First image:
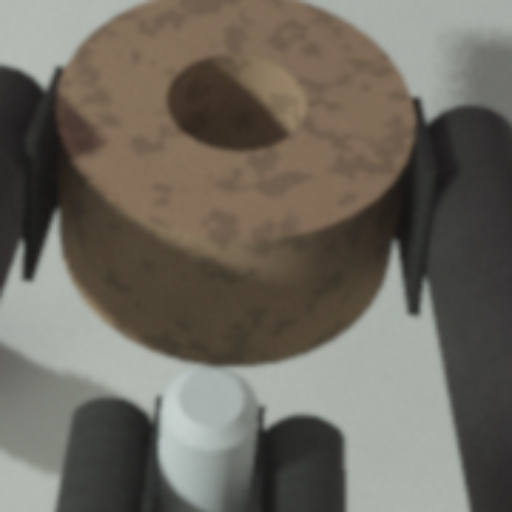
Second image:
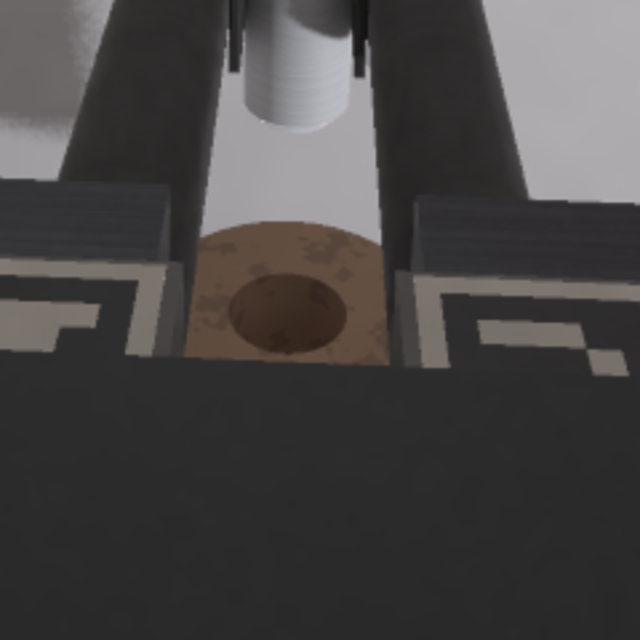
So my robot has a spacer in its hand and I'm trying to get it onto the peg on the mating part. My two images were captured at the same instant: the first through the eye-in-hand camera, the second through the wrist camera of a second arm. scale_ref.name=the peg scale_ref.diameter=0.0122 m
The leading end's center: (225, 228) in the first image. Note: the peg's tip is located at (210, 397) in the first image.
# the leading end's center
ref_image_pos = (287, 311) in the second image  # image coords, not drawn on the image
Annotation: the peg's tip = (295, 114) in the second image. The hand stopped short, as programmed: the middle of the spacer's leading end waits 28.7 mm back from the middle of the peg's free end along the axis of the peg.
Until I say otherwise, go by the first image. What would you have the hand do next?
Shift the spacer 2.1 mm towards the camera. Then slide it straight on.
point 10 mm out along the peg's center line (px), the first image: (215, 346)
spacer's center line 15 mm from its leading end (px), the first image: (233, 133)
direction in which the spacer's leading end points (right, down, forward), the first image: [-0.05, 0.81, 0.58]
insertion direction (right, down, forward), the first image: [-0.05, 0.81, 0.58]
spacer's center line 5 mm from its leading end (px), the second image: (286, 346)
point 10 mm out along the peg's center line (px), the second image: (292, 189)
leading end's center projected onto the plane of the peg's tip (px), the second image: (294, 104)
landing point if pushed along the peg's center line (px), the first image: (212, 383)
